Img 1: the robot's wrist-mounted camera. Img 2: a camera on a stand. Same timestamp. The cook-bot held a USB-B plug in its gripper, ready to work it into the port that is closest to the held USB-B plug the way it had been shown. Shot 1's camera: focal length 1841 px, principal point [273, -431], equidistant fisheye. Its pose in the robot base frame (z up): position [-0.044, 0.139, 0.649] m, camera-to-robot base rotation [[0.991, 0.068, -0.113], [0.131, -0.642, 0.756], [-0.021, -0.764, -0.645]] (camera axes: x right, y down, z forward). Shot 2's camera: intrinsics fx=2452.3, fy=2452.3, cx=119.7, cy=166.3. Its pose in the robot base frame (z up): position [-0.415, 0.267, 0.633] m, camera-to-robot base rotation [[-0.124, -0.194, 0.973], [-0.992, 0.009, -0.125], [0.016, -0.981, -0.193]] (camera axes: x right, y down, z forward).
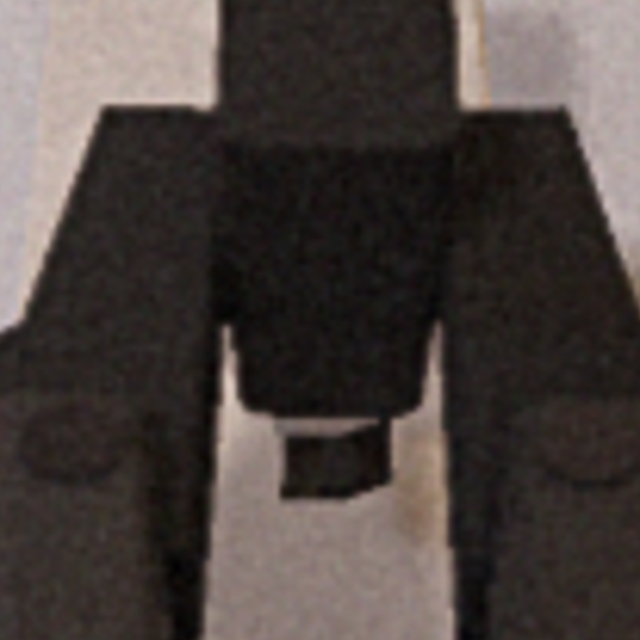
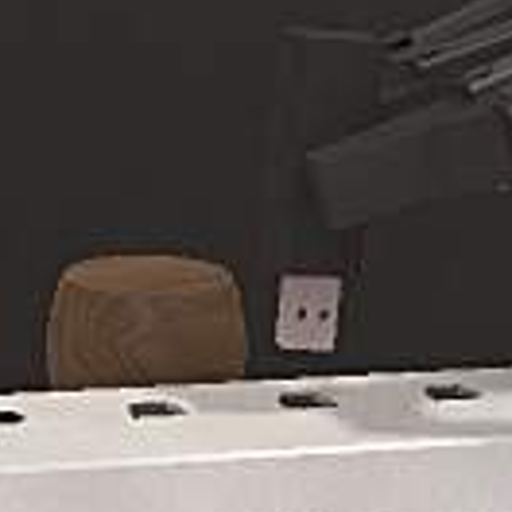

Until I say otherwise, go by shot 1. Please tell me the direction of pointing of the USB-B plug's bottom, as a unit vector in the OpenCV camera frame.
[0.02, 0.71, 0.70]

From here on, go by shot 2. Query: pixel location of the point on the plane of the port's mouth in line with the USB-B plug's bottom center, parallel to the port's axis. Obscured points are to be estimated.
[299, 402]

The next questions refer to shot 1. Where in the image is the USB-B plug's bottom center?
[329, 381]

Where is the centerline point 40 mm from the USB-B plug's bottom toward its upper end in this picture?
[336, 111]

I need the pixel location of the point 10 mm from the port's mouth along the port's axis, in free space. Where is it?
[338, 392]

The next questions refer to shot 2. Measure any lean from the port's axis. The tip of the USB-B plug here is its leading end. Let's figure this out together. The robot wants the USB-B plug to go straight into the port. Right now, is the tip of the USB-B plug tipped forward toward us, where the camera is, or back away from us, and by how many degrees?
Forward toward us, 2 degrees.

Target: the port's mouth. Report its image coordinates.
[305, 400]

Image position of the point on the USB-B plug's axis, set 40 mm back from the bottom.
[328, 93]

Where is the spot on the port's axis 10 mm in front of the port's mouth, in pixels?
[307, 339]

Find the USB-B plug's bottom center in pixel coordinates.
[301, 344]

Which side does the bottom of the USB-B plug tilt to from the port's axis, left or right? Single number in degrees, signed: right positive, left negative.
-4

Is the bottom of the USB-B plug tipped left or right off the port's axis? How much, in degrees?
left, 4°

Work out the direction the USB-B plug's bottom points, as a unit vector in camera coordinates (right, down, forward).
[-0.09, 0.98, 0.17]

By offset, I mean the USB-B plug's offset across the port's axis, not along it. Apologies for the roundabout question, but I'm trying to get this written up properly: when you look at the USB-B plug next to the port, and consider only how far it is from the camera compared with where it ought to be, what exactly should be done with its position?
Move it farther from the camera

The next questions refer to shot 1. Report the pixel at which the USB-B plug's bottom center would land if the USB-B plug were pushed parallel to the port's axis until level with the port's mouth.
[329, 432]

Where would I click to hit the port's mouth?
[337, 446]

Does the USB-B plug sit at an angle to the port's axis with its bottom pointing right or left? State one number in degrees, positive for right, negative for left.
0

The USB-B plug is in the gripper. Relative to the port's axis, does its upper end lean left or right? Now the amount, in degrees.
0°
